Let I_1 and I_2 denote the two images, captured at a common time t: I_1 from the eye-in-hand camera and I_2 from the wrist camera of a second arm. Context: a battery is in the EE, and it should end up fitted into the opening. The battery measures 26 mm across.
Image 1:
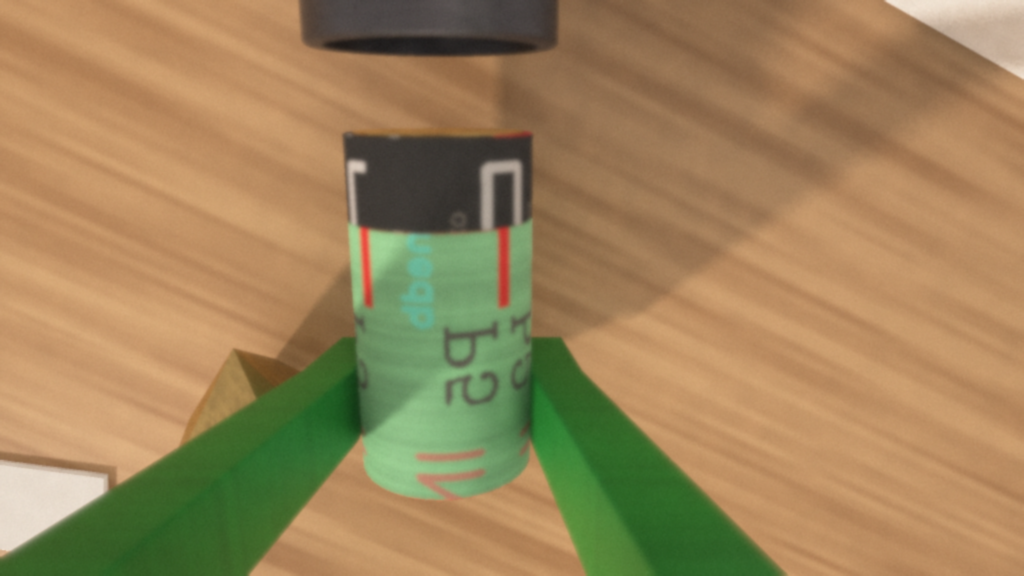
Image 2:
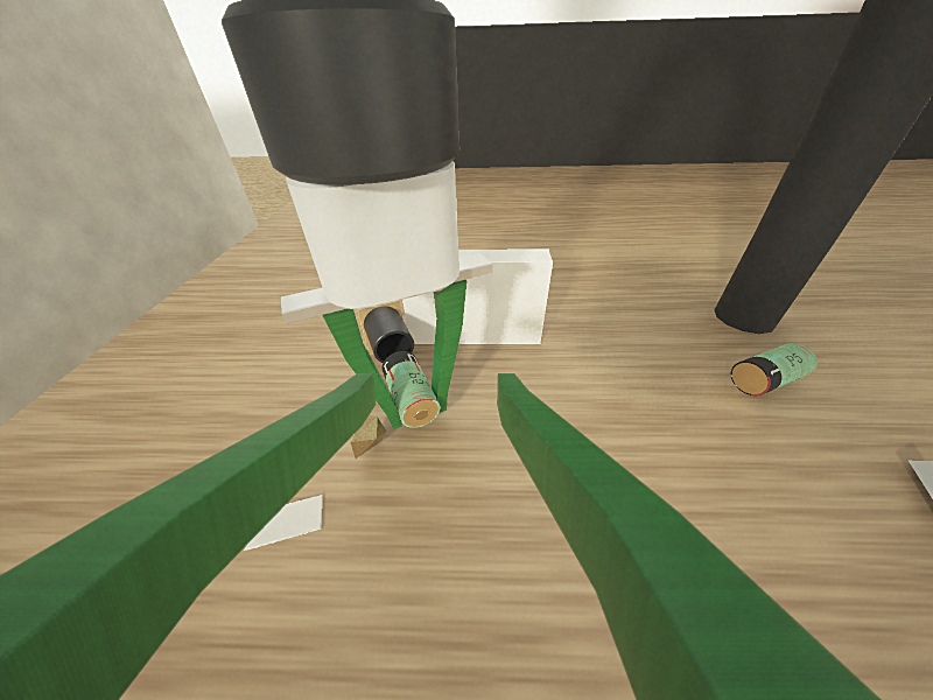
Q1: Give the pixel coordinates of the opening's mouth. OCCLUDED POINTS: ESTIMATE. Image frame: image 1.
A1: (432, 47)
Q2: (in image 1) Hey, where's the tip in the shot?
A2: (438, 130)
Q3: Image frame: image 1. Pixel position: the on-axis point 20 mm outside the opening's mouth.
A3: (437, 209)
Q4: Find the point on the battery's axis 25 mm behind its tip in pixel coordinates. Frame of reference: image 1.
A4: (443, 304)
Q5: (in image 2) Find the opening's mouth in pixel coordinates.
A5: (394, 348)
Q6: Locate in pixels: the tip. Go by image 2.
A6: (399, 364)
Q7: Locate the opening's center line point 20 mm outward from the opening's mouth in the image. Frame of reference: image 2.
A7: (402, 365)
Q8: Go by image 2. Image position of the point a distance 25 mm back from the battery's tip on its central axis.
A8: (409, 387)
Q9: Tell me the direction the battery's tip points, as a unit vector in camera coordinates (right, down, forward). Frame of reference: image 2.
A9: [-0.41, -0.59, 0.69]
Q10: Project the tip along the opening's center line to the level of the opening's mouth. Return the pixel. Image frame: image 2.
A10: (395, 356)
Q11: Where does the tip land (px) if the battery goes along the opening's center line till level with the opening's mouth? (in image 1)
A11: (436, 52)
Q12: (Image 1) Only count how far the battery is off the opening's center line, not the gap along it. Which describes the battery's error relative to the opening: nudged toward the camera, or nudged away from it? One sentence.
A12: It's nudged away from the camera.
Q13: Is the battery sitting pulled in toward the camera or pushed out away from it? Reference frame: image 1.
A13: Pushed out away from the camera, 7.8 mm.
